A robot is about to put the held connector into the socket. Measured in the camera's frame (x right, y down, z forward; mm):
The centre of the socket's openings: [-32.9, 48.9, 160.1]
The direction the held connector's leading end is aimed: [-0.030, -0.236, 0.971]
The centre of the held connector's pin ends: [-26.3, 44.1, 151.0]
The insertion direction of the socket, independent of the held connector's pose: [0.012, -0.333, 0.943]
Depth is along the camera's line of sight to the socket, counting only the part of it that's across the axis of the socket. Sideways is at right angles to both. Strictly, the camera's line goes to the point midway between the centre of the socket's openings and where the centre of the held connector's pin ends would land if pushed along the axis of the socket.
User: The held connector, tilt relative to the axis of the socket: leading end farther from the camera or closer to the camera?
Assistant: farther

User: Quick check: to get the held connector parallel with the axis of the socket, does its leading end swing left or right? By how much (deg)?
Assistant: 0°

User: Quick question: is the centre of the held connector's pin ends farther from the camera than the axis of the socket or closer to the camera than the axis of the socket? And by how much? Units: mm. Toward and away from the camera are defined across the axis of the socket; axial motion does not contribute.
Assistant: closer, 9 mm

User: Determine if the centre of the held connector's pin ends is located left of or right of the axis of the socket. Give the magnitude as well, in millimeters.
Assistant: right, 4 mm
